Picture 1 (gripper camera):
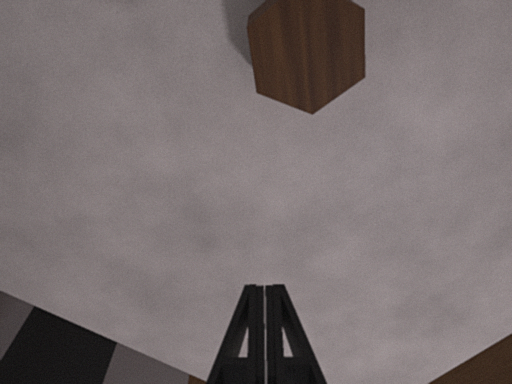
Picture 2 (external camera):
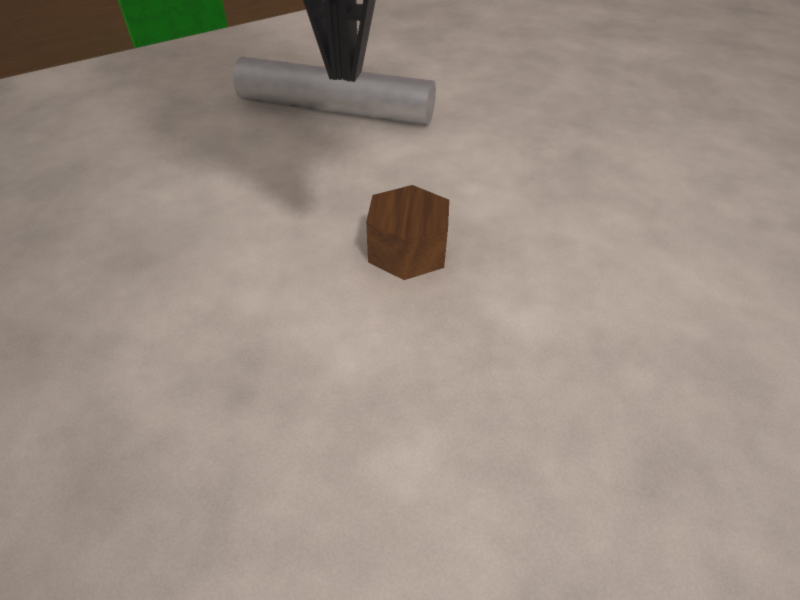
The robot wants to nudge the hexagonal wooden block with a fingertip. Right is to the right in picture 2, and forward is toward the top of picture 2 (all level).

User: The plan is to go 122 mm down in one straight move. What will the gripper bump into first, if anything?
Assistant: The table
